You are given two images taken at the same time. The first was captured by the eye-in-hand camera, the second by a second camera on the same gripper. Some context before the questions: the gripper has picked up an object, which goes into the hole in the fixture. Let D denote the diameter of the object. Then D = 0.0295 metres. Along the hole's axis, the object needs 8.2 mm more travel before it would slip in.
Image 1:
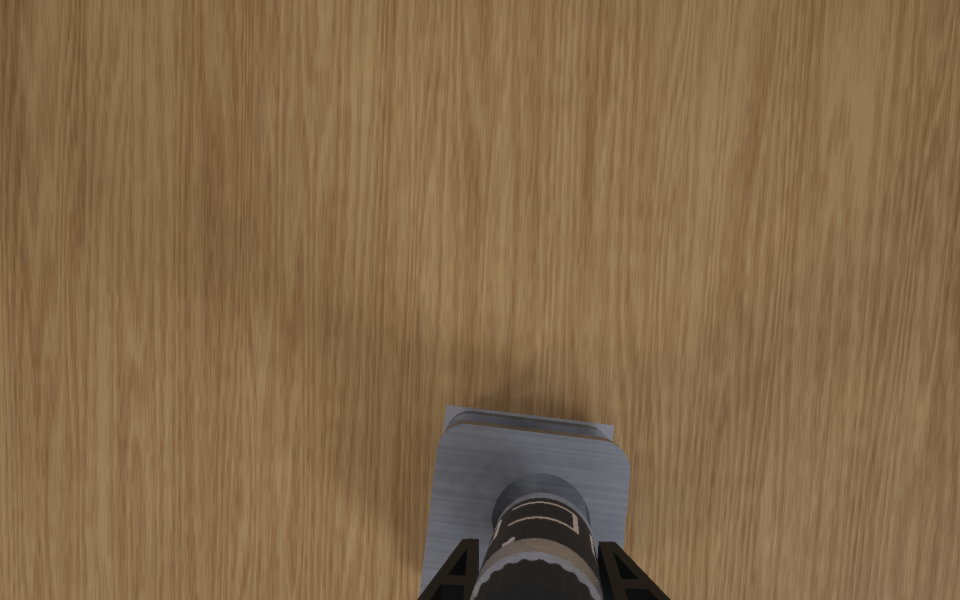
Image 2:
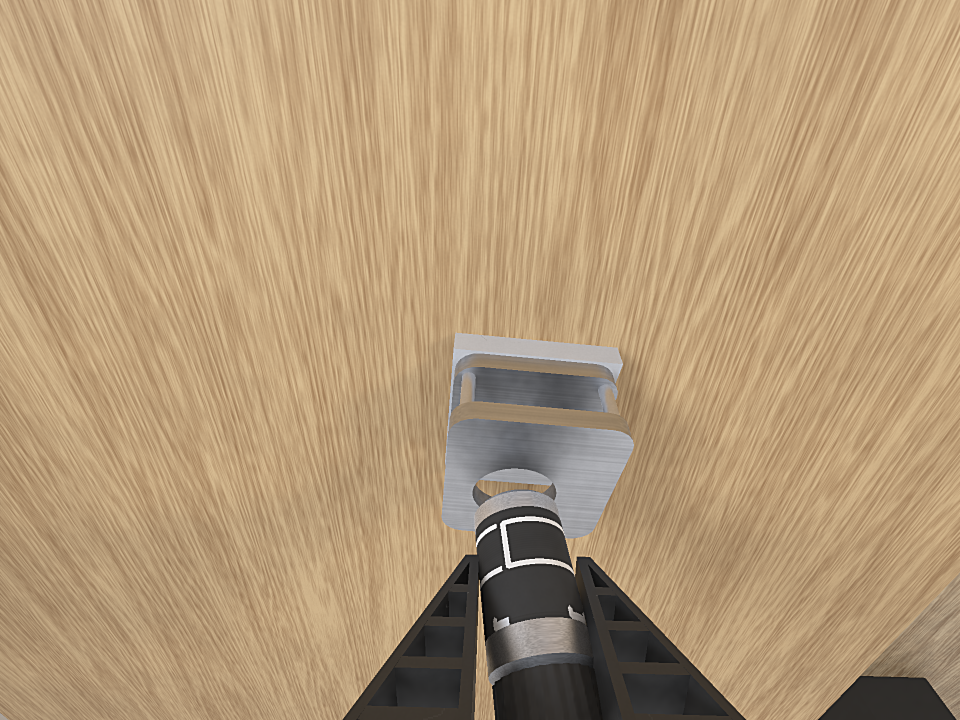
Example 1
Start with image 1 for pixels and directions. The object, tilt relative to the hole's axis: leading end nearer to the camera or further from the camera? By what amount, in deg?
further, 2 degrees
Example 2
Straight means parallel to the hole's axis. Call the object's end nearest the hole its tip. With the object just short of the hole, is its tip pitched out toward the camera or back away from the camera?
Back away from the camera
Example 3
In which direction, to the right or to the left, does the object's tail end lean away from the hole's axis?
left
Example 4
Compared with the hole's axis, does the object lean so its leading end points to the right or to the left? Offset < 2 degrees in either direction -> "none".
right
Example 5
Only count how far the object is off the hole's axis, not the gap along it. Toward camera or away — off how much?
2.4 mm away from the camera.
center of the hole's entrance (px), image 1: [540, 523]
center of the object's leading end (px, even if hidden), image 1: [543, 541]
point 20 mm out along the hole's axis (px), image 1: [546, 547]
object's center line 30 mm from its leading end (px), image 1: [539, 584]
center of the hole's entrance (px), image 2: [514, 494]
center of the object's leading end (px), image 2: [514, 510]
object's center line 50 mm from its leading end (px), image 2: [543, 677]
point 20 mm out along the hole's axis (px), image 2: [516, 545]
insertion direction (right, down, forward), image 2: [0.03, -0.64, 0.77]
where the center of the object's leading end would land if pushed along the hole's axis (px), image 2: [514, 490]
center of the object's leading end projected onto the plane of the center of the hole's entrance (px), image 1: [541, 531]
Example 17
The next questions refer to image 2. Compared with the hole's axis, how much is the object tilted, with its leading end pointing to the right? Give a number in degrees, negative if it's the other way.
-7
